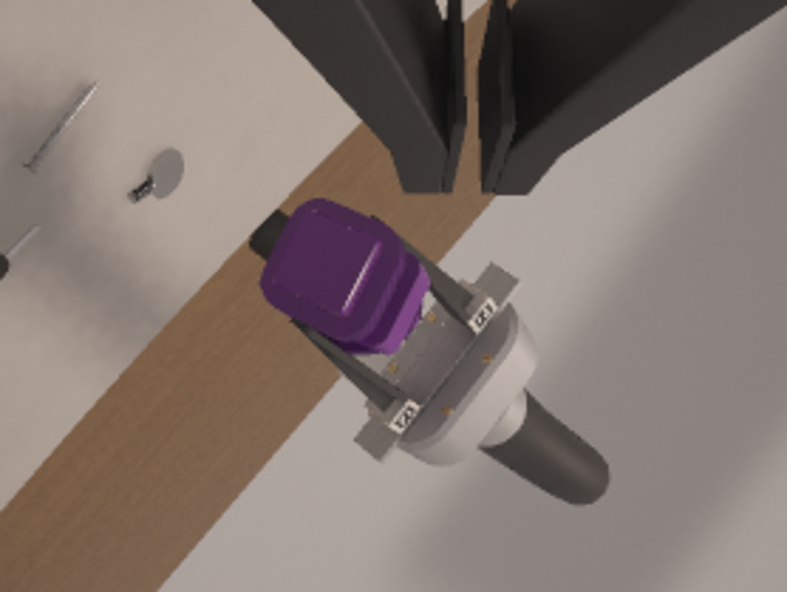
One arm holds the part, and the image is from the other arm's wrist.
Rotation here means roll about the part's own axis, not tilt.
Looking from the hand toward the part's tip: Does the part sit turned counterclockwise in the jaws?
No
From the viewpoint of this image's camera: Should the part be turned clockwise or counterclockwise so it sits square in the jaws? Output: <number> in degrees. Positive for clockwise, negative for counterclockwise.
+12
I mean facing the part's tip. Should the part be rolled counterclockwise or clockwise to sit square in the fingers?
Clockwise
